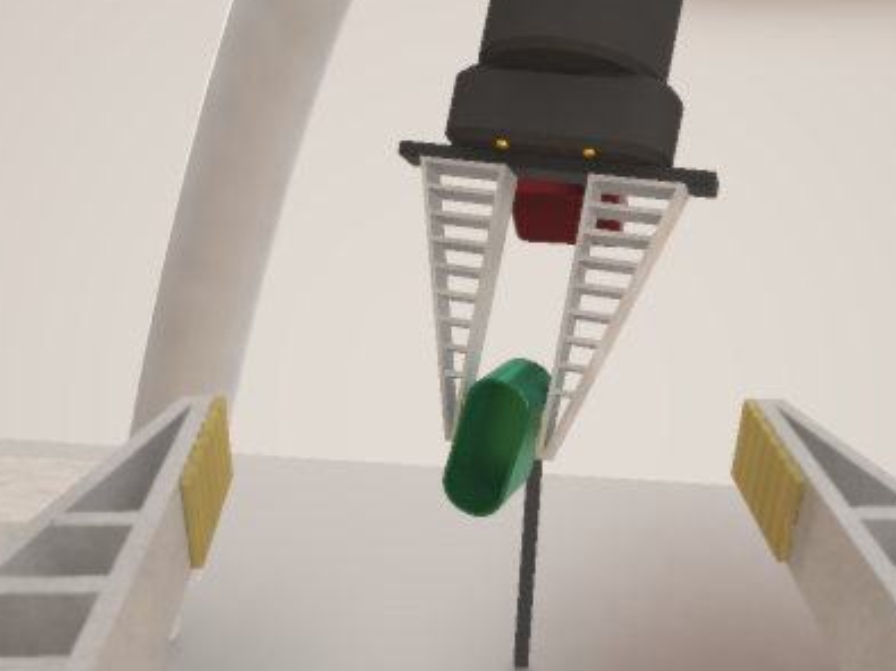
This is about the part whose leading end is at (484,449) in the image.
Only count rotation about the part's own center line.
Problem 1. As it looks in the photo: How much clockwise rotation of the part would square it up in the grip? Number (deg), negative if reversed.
-13.3
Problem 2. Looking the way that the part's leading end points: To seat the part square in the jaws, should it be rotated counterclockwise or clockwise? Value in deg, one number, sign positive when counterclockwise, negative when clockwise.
-13.3
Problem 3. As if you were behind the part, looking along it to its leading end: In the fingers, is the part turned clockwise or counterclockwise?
Counterclockwise
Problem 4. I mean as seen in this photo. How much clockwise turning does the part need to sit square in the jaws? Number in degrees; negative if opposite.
-13.3
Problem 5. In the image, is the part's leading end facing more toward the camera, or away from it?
Toward
